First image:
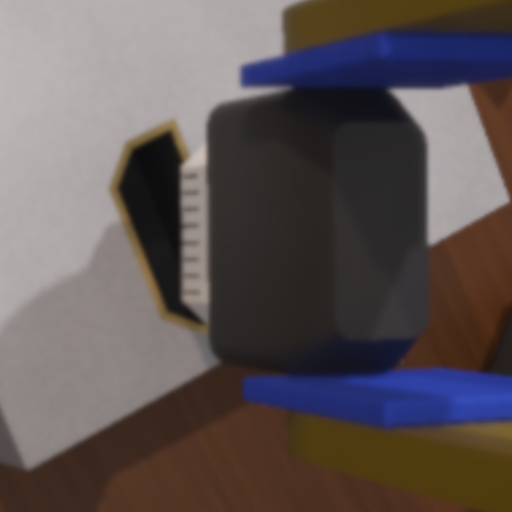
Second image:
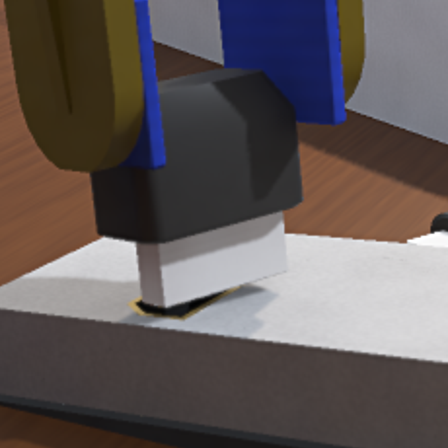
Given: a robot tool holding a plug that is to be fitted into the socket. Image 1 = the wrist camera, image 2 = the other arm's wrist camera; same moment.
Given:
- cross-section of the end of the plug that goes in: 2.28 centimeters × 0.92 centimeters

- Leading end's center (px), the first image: (216, 233)
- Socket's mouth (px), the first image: (174, 234)
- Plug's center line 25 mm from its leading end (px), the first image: (349, 231)
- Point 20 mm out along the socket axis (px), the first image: (282, 228)
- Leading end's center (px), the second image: (208, 285)
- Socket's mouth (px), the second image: (190, 291)
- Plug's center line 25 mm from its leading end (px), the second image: (190, 116)
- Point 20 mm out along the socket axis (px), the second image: (183, 159)
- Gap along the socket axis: 1.9 mm
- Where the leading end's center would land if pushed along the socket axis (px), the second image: (209, 298)
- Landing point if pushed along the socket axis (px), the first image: (206, 234)

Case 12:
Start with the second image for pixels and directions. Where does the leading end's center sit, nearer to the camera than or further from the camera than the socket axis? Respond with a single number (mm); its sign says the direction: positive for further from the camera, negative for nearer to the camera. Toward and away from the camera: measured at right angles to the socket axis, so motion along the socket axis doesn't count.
-3.7

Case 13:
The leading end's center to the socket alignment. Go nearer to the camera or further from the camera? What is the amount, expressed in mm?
Further, 3.7 mm

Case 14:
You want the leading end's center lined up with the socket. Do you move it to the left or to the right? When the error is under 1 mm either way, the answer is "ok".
Left

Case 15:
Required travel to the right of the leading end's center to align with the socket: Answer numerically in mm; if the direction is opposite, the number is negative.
-2.7

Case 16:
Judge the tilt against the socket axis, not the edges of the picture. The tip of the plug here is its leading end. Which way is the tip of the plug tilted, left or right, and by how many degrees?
Right, 3 degrees

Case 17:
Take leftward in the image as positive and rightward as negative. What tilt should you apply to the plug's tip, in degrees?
3°

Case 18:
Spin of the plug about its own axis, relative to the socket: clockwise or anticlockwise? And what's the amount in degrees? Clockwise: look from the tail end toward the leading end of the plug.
Clockwise, 23°

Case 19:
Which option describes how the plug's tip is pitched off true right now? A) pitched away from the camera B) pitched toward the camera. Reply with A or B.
B
